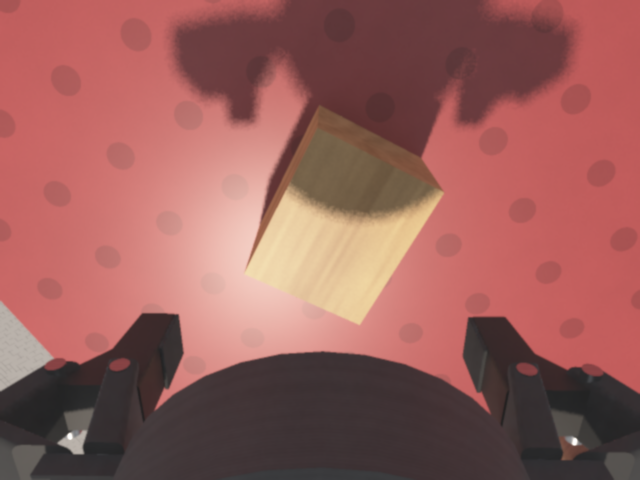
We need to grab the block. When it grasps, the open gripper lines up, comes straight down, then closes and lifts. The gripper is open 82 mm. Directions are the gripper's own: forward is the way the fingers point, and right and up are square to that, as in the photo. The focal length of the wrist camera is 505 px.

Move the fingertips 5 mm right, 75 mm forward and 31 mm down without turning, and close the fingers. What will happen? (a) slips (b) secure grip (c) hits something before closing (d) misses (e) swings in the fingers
a

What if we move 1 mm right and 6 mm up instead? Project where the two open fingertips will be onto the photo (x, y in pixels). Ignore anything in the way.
(183, 315) and (471, 318)

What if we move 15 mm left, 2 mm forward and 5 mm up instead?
(130, 313) and (413, 316)

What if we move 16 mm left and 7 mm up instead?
(121, 312) and (409, 315)

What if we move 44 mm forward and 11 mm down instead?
(215, 291) and (431, 293)

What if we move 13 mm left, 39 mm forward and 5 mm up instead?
(171, 258) and (401, 261)

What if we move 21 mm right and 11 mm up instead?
(250, 301) and (543, 304)

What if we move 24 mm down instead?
(190, 398) and (455, 402)
